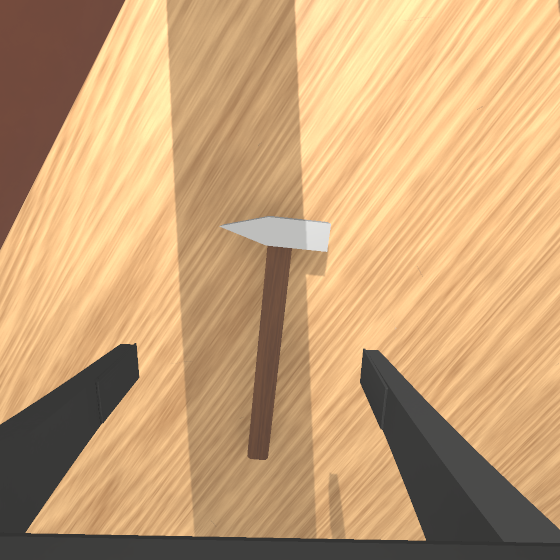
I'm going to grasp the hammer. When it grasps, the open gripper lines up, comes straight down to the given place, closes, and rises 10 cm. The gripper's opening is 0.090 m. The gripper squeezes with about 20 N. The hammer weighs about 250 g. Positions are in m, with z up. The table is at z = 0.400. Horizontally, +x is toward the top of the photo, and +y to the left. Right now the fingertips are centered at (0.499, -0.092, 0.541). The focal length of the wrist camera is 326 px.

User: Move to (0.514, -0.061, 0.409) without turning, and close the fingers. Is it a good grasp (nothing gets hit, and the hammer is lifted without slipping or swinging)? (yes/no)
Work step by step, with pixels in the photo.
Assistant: Open fingertips: (167, 263) and (282, 266)
Their height above the table: 0.009 m
Way in: a finger hits the hammer at (282, 258).
Answer: no
